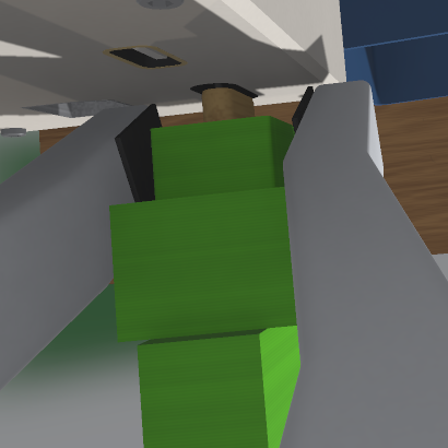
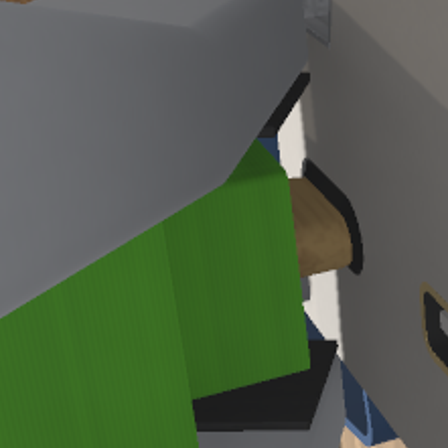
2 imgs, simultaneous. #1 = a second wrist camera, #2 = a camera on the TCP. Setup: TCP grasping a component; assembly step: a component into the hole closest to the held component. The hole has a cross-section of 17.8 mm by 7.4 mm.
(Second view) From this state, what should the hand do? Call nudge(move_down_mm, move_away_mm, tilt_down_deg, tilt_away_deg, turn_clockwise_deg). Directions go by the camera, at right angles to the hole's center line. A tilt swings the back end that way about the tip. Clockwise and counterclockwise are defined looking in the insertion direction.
nudge(-0.4, -0.2, 0, 0, 0)

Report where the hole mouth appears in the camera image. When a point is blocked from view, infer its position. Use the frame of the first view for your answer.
[226, 92]

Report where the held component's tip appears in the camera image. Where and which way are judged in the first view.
[228, 95]

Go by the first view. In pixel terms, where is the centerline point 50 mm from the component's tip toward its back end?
[252, 393]

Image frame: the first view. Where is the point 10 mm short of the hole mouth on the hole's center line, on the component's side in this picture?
[230, 150]

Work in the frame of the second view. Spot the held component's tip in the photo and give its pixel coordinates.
[326, 219]

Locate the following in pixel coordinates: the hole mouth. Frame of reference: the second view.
[330, 214]

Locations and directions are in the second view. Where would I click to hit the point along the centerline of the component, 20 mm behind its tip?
[109, 266]

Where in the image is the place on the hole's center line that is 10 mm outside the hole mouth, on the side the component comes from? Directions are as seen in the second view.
[226, 236]

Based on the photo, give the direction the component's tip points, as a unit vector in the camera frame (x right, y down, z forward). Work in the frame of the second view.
[0.89, -0.20, 0.41]

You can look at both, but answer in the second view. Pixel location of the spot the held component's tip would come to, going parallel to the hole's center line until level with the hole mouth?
[331, 218]

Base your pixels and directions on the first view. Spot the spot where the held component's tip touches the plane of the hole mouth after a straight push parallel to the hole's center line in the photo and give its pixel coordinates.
[228, 92]
